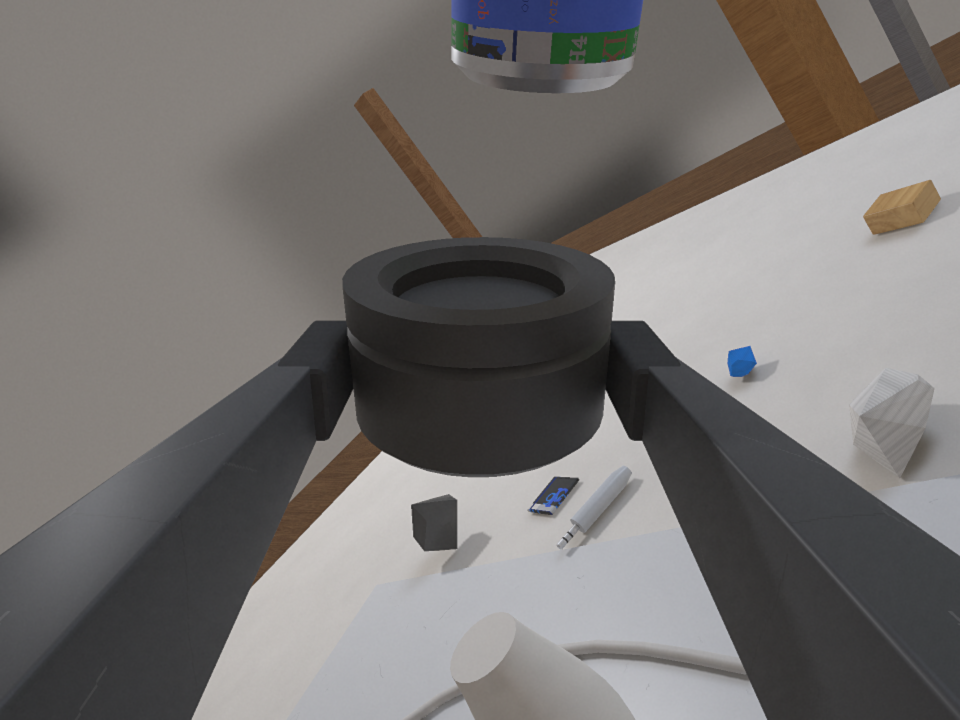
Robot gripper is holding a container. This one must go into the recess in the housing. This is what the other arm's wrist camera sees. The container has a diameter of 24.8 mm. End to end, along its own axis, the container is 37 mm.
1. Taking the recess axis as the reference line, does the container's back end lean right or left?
Right
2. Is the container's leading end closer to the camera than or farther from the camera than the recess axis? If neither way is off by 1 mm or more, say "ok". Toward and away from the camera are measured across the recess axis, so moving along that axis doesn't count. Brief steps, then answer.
Leading end at [540, 76], recess at [478, 272]
Gap along the axis ≈ 26.6 mm
Pushed straight in, it lands at [534, 260]
Its miss has a component of 12.3 px farther from the camera
Scale that way ≈ 2.0 px/mm
Offset = 12.3 / 2.0 = 6.2 mm
Answer: Farther
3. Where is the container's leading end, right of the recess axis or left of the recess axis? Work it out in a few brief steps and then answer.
Leading end at [540, 76], recess at [478, 272]
Gap along the axis ≈ 26.6 mm
Pushed straight in, it lands at [534, 260]
Its miss has a component of 55.7 px right
Scale that way ≈ 6.51 px/mm
Offset = 55.7 / 6.51 = 8.6 mm
Answer: Right
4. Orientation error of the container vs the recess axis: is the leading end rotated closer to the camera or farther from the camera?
Farther
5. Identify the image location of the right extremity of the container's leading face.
[614, 78]
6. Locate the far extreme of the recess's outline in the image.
[482, 248]
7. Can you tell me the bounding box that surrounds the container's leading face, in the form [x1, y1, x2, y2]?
[466, 61, 615, 93]
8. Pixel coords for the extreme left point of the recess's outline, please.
[392, 272]
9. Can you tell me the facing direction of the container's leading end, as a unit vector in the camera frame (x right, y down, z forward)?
[-0.03, 0.82, 0.57]
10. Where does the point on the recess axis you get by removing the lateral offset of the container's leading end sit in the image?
[477, 78]
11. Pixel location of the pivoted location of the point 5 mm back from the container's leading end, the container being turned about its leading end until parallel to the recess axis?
[541, 35]
